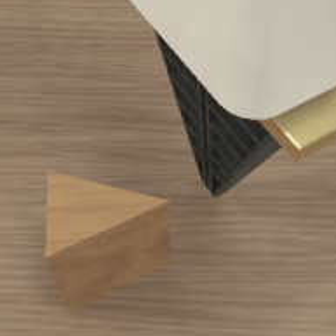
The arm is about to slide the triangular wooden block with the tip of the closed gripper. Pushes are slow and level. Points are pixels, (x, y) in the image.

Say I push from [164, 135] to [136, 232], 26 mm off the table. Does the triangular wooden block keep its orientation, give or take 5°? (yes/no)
no
